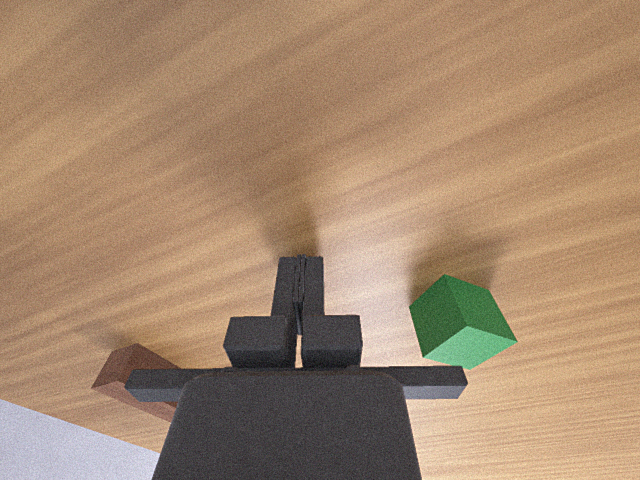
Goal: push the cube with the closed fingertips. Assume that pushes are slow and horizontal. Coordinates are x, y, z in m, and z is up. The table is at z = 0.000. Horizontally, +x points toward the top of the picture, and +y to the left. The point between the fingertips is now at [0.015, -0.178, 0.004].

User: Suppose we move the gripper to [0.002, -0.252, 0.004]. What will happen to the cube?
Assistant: It slides, and turns clockwise by about 25° (seen from above).

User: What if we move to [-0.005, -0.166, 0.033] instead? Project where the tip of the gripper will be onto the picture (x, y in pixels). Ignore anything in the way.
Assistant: [273, 359]
